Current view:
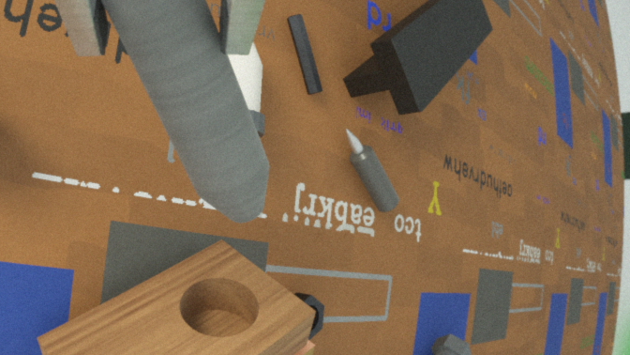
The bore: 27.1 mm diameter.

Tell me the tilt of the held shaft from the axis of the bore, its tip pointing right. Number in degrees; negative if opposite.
22
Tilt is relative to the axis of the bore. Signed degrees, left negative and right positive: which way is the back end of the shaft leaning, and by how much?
-22°
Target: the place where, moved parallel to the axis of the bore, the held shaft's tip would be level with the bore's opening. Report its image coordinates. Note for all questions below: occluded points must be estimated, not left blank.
(239, 277)
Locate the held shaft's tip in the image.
(246, 209)
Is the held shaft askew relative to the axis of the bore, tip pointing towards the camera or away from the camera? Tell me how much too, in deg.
5° away
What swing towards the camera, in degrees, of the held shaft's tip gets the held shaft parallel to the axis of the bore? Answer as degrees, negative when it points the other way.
5
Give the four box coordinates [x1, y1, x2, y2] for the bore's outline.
[179, 277, 258, 337]
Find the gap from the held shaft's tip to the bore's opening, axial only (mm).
31
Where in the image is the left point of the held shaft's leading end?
(228, 213)
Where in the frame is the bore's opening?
(219, 306)
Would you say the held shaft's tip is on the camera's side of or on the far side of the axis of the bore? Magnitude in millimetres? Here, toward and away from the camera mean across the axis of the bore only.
14 mm to the far side
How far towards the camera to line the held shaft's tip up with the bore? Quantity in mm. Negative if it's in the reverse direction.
14
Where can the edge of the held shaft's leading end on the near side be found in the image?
(245, 222)
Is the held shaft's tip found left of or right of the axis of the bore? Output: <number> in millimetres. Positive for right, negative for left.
6
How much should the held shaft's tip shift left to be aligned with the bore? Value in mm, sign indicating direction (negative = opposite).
6
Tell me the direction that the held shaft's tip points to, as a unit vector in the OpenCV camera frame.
[0.37, 0.74, 0.56]
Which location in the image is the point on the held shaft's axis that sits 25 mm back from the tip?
(219, 148)
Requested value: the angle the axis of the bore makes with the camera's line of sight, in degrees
42
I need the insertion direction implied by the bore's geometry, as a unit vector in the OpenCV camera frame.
[0.00, 0.81, 0.58]
